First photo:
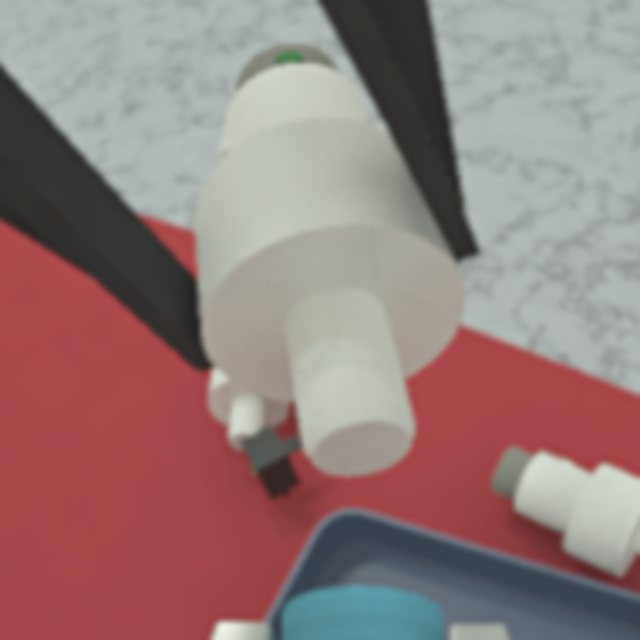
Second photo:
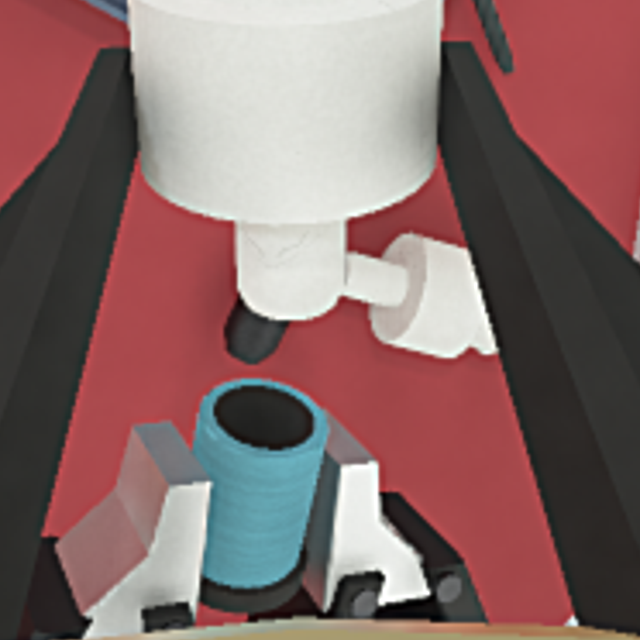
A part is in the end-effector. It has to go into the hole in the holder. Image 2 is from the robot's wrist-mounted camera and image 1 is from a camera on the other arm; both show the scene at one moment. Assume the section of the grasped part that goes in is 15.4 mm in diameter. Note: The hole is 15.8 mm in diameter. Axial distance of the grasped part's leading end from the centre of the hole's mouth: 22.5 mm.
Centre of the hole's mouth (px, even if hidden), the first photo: [363, 612]
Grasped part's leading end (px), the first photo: [362, 449]
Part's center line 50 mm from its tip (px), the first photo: [312, 206]
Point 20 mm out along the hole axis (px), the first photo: [366, 471]
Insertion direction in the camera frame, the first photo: [0.00, 0.88, -0.48]
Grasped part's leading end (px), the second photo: [291, 293]
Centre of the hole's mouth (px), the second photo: [264, 416]
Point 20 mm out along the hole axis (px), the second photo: [288, 302]
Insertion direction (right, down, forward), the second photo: [-0.19, 0.92, 0.33]
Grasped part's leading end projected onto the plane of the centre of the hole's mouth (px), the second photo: [264, 422]
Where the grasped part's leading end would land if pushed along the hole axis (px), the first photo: [357, 608]
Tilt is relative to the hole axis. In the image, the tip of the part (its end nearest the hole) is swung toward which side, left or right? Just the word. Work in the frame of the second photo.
right
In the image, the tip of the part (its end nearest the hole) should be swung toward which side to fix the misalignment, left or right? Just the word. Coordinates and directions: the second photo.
left
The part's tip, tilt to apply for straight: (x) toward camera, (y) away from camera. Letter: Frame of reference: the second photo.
x
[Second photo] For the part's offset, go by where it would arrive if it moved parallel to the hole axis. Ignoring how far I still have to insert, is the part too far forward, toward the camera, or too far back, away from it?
It's too far forward.
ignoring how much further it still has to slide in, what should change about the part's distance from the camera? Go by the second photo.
make it farther
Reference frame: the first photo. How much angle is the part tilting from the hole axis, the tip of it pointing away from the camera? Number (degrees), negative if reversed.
-2.4
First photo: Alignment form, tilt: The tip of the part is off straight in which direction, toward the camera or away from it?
The tip is off straight by 2.4° toward the camera.
